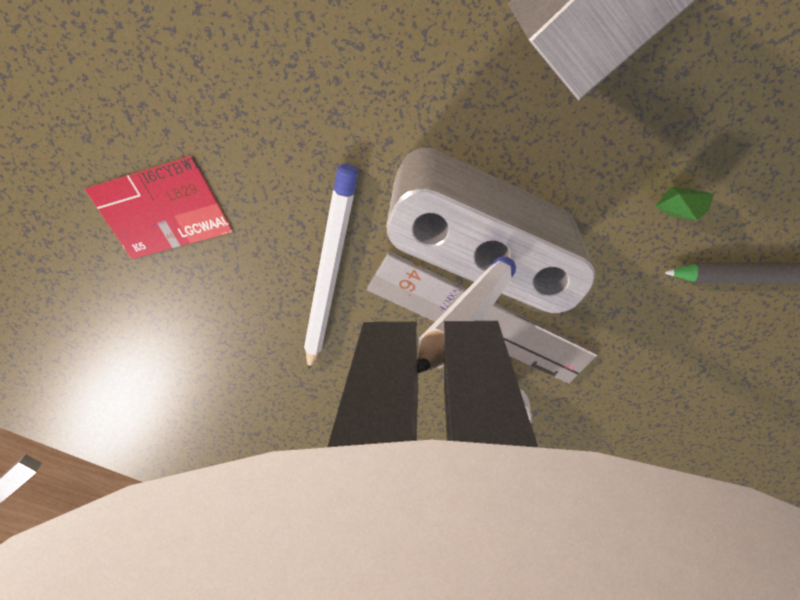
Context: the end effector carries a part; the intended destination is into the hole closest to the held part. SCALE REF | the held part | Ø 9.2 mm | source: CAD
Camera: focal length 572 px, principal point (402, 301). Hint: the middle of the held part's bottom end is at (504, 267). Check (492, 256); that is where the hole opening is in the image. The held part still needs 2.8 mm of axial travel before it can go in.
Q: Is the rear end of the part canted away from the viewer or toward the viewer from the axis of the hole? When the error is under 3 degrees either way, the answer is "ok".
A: Toward
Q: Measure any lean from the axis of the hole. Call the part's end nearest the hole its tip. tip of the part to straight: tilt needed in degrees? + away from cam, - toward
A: -24°
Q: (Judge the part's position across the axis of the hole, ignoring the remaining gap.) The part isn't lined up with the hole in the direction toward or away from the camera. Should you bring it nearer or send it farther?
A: Nearer
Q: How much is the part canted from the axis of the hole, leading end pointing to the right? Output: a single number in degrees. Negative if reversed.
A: 10
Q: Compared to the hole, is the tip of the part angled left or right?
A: Right.
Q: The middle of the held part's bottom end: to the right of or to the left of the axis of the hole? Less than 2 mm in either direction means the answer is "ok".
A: Right
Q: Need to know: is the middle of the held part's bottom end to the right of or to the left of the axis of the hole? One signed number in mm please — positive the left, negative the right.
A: -4
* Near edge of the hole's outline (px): (489, 241)
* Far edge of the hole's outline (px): (494, 270)
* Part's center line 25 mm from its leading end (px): (494, 279)
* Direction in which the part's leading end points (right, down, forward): [0.30, -0.22, 0.93]
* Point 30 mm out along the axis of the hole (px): (497, 300)
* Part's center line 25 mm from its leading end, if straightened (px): (510, 304)
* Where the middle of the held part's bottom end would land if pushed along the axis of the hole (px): (504, 263)
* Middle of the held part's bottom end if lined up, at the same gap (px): (492, 260)
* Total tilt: 26 degrees
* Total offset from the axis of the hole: 6 mm
